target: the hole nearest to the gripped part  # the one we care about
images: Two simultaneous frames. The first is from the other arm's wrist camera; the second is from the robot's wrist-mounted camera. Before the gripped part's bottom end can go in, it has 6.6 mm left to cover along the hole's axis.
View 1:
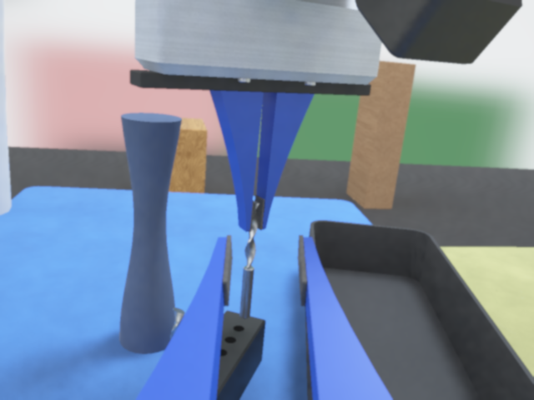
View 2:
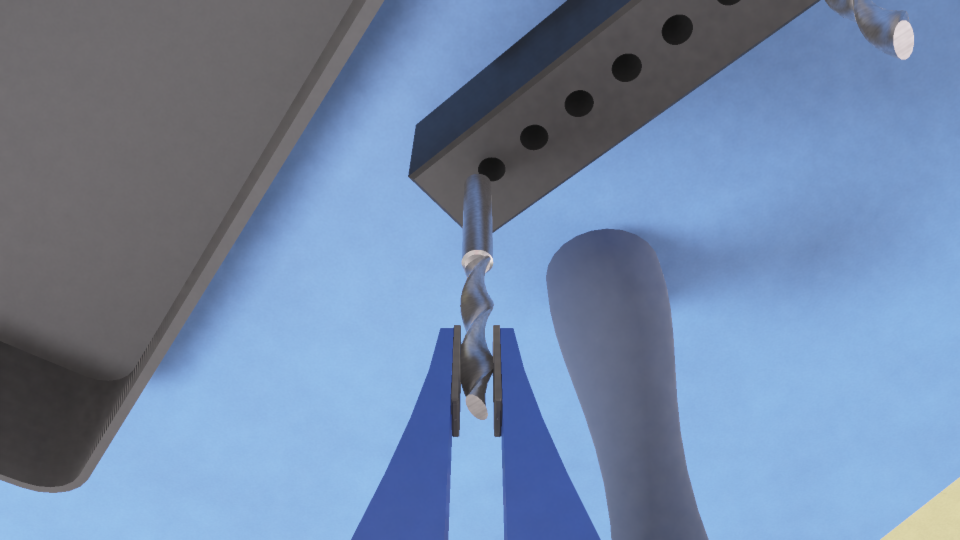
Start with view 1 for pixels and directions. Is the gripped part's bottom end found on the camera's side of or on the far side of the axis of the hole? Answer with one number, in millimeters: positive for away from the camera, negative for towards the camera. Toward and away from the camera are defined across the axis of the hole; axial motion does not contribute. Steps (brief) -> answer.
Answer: View 1: leading end at (244, 316), hole at (238, 328)
View 2: leading end at (477, 184), hole at (491, 169)
Let g be the gap along the axis, d the offset away from view 1's camera, and s the offset to the right in view 1
s ≈ 2.7 mm
In view 1 it looks 6.3 mm out along the axis: 0.85 g + 0.53 d = 6.3
In view 2 it looks -3.0 mm across the axis (right is positive): -0.54 d - 0.84 s = -3.0
Solving: g = 6.6 mm, d = 1.4 mm
Answer: 1.4
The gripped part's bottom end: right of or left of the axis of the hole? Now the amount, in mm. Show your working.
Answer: Leading end at (244, 316), hole at (238, 328)
Gap along the axis ≈ 6.6 mm
Pushed straight in, it lands at (243, 327)
Its miss has a component of 5.0 px right
Scale that way ≈ 1.89 px/mm
Offset = 5.0 / 1.89 = 2.6 mm
Answer: 2.6 mm right
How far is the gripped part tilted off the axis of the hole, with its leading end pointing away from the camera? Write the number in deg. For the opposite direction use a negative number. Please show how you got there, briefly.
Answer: If it were straight, the gripped part would be seen about 59° from end-on
It's seen about 59° from end-on
Its back end leans 59 - 59 = 0°
Answer: 0
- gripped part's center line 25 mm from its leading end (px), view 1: (248, 273)
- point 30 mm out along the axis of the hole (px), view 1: (242, 276)
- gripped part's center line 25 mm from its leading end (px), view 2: (477, 253)
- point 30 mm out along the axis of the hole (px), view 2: (493, 249)
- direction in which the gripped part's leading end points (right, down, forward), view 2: [0.00, -0.60, 0.80]
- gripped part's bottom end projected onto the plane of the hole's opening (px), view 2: (477, 168)
